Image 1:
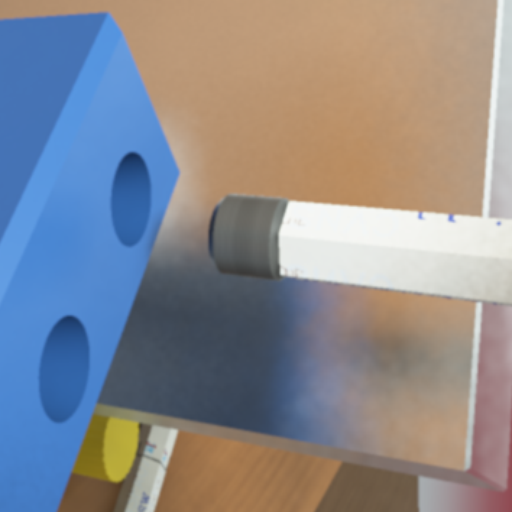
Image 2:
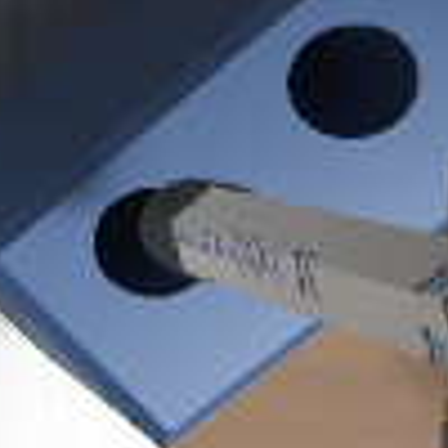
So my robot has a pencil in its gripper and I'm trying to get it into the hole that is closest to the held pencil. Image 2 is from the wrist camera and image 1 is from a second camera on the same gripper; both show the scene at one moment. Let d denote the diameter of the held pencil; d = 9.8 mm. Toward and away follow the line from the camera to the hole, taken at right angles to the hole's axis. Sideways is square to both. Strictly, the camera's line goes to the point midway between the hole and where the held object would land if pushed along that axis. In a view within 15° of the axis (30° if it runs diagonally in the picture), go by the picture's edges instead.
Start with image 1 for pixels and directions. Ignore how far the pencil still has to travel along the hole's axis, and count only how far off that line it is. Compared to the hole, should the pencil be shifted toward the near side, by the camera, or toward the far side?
Toward the near side, 1 mm.

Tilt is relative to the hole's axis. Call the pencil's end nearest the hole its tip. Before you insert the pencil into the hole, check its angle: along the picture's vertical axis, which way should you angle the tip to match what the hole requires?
Down

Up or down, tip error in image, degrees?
Up 2°

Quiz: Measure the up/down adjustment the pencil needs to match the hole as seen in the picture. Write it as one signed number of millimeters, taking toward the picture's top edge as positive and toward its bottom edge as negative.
+4 mm

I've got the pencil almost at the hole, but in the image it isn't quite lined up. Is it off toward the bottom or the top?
bottom
